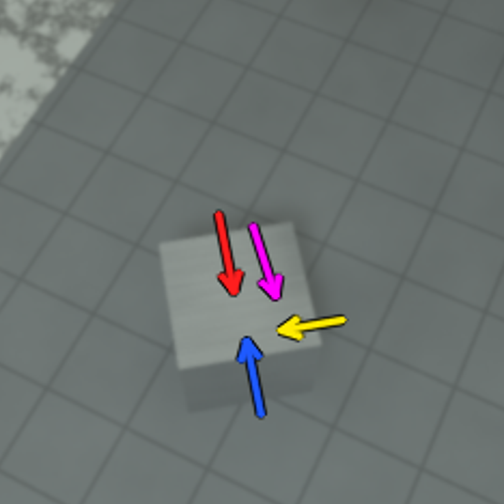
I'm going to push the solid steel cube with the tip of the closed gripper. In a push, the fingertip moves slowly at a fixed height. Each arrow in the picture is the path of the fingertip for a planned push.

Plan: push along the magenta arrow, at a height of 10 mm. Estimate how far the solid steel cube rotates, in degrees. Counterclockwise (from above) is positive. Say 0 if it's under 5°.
-17
